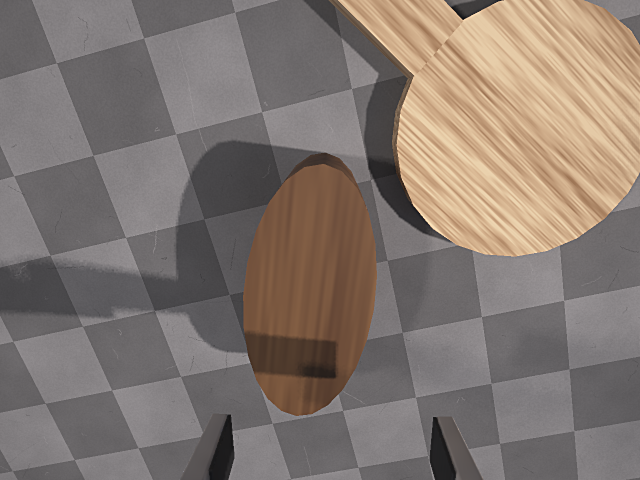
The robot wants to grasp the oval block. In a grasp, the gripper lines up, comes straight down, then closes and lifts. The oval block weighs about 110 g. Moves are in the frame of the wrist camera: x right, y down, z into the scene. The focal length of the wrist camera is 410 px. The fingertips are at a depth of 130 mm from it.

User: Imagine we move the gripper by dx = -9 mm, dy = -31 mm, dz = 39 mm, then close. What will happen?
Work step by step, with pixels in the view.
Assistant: Open fingertips: [231, 317] and [383, 318]
Their height above the table: 37 mm
Way in: clear.
The fingers overlap it by 7 mm from their tips.
Width at the pads: 50 mm
Once gripped, the pads press on it head-on.
Weight: about 110 g
Center of mass: [311, 280], 11 mm horizontally from the middle of where it's gripped
The pads can hold that.
Answer: It's held firmly, and lifts cleanly.

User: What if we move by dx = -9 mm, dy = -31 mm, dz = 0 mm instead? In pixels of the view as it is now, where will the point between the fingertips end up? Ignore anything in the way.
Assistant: [304, 339]

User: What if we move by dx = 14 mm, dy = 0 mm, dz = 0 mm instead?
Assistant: [374, 437]
